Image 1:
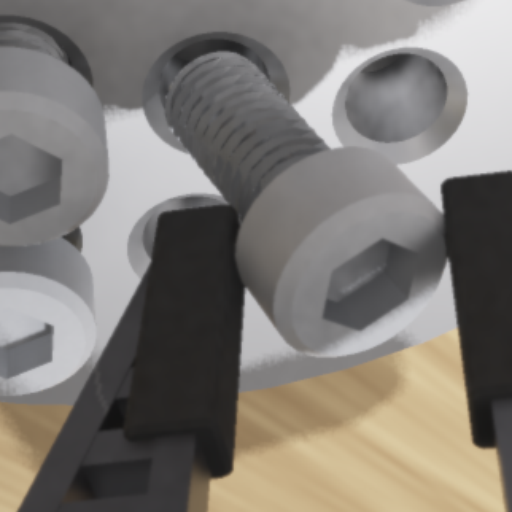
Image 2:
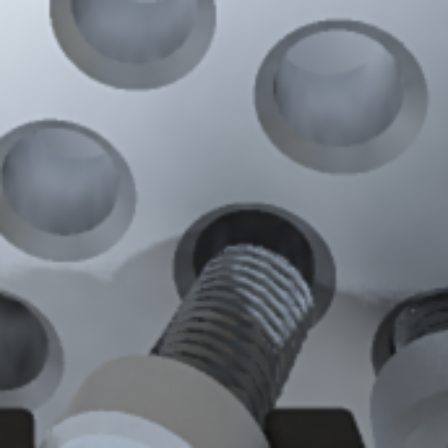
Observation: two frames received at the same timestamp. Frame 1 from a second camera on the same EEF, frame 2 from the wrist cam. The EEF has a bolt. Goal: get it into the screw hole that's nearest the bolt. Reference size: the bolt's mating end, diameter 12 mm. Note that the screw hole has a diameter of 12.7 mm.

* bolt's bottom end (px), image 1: (212, 97)
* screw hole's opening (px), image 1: (217, 97)
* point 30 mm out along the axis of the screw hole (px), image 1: (255, 270)
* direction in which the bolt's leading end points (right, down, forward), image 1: [-0.51, -0.57, 0.65]
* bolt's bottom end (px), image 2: (257, 296)
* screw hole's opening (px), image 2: (253, 274)
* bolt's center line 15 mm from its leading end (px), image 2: (212, 379)
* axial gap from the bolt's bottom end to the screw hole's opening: 1.7 mm
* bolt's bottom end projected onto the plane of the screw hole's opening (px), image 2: (257, 285)
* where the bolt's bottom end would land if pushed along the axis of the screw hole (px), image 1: (210, 88)
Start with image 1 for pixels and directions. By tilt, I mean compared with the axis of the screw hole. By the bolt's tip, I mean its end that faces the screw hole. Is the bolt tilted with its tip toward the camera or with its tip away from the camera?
It's tilted 2° with its tip toward the camera.
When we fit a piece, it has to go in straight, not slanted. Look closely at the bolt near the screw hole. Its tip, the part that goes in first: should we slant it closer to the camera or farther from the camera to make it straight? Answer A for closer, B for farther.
B
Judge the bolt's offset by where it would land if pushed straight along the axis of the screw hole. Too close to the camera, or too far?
Too close.
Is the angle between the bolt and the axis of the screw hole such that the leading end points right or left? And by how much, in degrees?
left, 17°
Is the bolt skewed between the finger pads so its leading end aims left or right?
left
